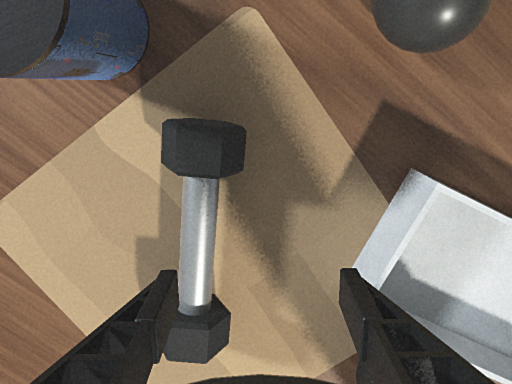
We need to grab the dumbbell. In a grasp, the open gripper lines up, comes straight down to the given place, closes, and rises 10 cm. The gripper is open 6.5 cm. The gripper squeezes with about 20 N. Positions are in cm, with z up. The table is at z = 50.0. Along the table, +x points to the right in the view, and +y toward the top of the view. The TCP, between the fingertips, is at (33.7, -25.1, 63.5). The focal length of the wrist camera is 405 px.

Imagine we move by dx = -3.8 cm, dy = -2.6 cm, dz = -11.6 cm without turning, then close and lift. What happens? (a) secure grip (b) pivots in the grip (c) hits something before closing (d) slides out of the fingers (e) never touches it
a

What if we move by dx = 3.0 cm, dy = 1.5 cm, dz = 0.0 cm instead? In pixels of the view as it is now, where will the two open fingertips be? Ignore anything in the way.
(251, 253) and (416, 252)

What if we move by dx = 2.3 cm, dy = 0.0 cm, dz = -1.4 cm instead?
(237, 272) and (386, 271)
